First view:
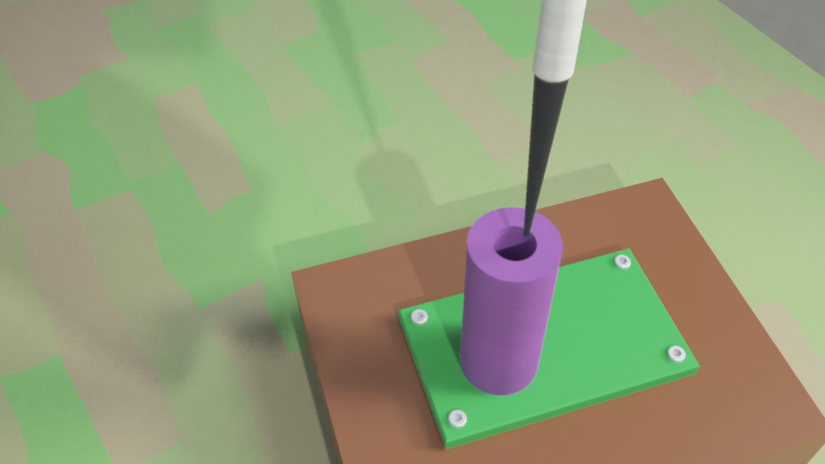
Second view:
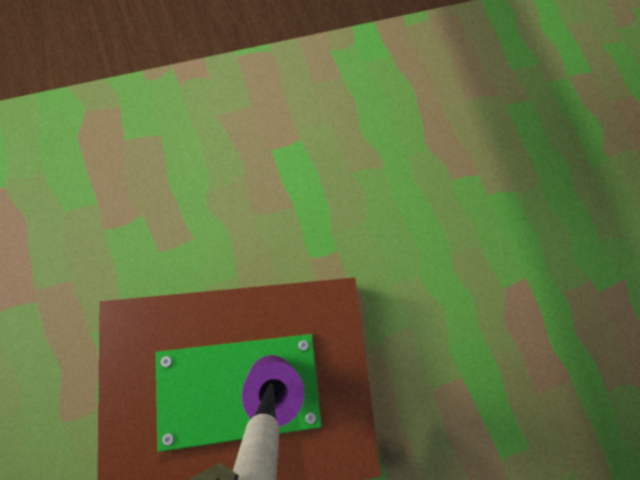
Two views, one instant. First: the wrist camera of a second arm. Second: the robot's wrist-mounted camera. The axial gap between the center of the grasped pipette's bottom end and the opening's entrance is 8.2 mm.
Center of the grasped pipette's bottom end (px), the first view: x=526, y=234
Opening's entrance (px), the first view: x=514, y=243
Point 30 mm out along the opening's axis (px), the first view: x=525, y=162
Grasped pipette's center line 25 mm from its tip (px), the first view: x=538, y=154
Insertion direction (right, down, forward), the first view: [0.01, 0.62, 0.78]
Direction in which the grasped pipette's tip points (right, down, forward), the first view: [-0.02, 0.72, 0.70]
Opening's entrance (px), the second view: x=273, y=394
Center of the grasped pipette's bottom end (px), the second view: x=270, y=385
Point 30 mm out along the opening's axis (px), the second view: x=275, y=407
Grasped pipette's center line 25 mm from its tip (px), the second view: x=267, y=405
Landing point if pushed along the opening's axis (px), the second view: x=270, y=383
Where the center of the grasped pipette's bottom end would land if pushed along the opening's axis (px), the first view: x=523, y=254
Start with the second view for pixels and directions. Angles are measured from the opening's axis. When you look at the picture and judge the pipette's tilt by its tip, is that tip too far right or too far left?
The tip is too far right.
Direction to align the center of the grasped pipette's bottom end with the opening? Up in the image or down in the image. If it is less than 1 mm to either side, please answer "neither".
Down
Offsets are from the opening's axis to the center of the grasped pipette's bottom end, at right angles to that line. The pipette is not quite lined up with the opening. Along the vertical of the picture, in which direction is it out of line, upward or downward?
Upward
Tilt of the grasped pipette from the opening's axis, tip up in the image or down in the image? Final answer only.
Up
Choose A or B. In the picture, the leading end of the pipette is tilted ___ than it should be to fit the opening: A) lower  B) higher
B
